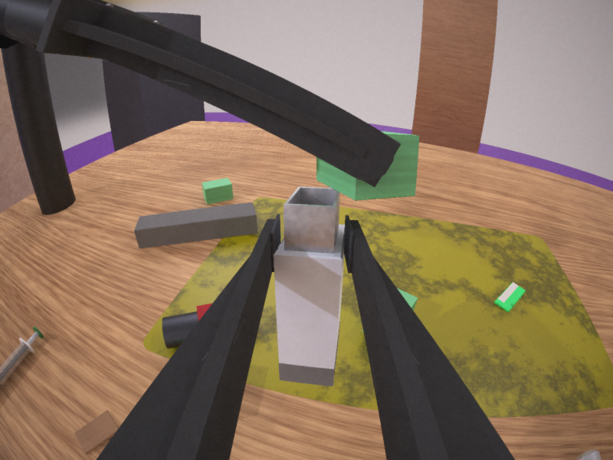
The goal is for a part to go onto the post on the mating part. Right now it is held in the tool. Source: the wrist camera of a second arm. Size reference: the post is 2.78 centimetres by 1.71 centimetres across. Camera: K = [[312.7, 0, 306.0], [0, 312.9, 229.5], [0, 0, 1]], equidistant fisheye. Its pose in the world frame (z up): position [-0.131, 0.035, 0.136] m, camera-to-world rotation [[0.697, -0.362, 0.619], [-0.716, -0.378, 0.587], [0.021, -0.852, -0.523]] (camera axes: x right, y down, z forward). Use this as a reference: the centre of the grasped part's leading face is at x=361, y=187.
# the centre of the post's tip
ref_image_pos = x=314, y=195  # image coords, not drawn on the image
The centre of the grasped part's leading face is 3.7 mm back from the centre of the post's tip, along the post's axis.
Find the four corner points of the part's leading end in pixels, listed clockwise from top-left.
x=316, y=180, x=366, y=177, x=415, y=196, x=355, y=201
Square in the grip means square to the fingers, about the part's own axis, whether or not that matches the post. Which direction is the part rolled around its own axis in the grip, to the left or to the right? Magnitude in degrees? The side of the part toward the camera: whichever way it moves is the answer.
26° right
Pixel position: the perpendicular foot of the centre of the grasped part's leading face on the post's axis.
x=315, y=185
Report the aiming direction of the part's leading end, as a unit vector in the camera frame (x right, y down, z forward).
[0.00, 0.94, 0.34]
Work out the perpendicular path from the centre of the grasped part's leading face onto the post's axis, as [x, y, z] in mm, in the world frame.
[-10.7, 13.1, -0.5]
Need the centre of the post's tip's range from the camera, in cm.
11.4 cm
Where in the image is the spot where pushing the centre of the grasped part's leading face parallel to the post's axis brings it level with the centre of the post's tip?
x=361, y=197
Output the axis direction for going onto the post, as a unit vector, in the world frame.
[-0.13, -0.14, -0.98]
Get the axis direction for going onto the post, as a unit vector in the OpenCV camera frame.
[-0.01, 0.94, 0.35]
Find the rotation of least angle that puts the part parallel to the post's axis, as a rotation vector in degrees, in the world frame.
[1, 0, 0]
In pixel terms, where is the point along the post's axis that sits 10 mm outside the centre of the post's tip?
x=315, y=168
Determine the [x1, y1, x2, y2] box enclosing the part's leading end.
[316, 177, 415, 201]
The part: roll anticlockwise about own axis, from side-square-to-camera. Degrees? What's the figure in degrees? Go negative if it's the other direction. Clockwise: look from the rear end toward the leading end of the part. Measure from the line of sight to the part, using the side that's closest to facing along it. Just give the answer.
29
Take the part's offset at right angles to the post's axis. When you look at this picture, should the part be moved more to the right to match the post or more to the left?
left
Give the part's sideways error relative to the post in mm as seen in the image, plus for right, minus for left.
+17.0 mm
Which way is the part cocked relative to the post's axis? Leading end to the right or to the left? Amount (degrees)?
1° right
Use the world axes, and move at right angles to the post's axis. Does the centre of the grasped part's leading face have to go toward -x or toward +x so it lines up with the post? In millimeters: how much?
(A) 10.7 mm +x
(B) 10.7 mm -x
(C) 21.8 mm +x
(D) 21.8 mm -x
B
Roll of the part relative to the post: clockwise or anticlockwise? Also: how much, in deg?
27° anticlockwise
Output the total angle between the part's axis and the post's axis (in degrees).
1
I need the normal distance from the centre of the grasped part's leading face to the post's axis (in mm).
17.0
